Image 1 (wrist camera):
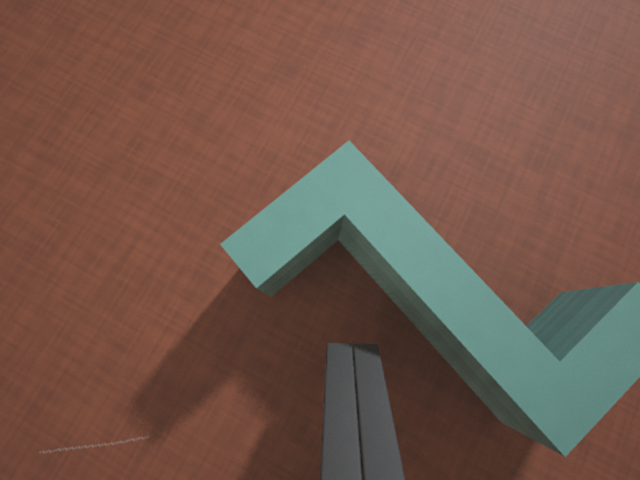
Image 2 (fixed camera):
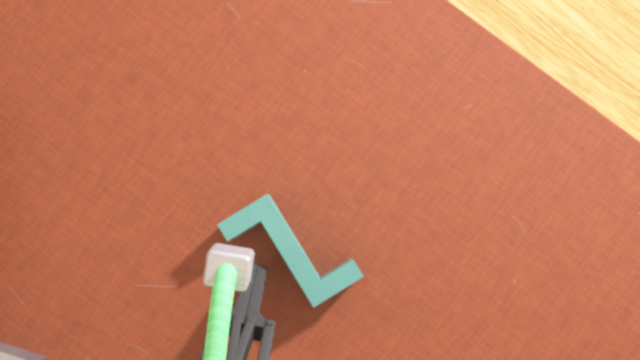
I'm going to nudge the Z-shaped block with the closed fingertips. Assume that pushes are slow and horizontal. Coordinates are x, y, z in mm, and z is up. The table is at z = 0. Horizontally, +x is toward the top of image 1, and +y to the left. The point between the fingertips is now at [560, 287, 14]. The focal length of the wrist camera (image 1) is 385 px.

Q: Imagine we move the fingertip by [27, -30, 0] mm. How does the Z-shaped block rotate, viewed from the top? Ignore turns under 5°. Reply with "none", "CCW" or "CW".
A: none

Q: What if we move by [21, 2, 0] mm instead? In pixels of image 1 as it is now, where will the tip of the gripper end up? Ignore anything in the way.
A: [344, 297]

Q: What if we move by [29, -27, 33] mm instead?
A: [474, 252]

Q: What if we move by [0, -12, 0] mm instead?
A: [390, 364]

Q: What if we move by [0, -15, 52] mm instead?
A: [459, 396]
